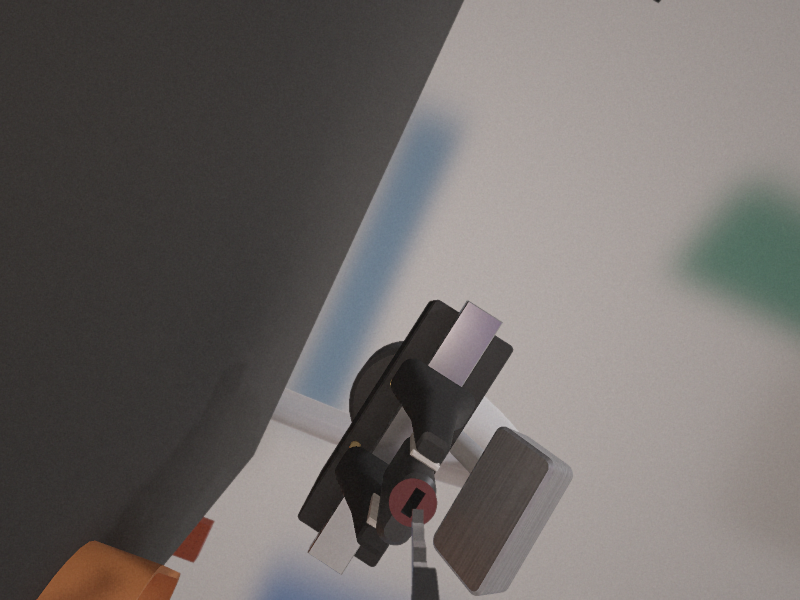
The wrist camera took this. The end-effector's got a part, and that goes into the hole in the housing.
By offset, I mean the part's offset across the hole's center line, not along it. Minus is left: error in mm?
1 mm
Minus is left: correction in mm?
-1 mm
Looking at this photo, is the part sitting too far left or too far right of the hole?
It's sitting too far right.
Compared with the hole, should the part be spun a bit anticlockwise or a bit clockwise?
clockwise
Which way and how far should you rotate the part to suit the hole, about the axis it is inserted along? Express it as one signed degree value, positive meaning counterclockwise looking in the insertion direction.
-29°
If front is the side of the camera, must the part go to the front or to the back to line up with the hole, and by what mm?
To the back, 2 mm.
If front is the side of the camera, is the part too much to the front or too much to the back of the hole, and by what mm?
Too much to the front, 2 mm.
